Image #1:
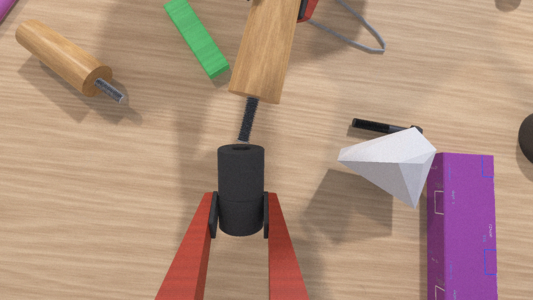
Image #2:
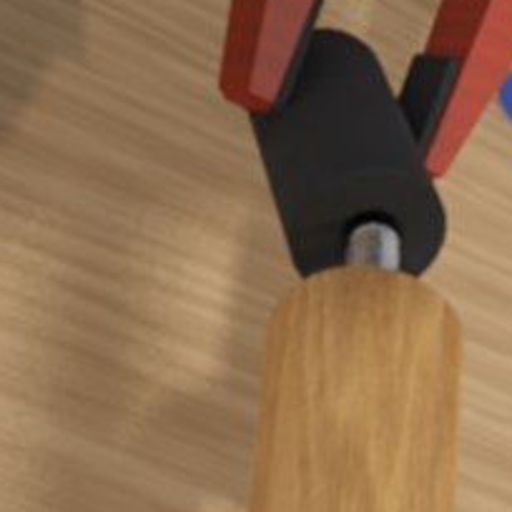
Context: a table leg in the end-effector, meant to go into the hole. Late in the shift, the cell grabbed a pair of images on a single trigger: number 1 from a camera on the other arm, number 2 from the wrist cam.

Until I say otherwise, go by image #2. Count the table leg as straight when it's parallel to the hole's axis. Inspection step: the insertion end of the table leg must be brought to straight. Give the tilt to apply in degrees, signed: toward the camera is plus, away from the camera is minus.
5°
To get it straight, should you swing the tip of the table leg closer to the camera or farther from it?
closer
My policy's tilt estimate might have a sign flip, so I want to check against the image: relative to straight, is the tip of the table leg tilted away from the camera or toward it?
The tip is tilted away from the camera.
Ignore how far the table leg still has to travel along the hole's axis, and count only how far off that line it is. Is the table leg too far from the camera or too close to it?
Too close to the camera, by 1.2 mm.
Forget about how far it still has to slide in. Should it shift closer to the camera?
No
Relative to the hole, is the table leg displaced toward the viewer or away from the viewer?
Toward the viewer
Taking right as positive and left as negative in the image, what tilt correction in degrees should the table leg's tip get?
-15°
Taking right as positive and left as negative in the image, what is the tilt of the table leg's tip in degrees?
15°
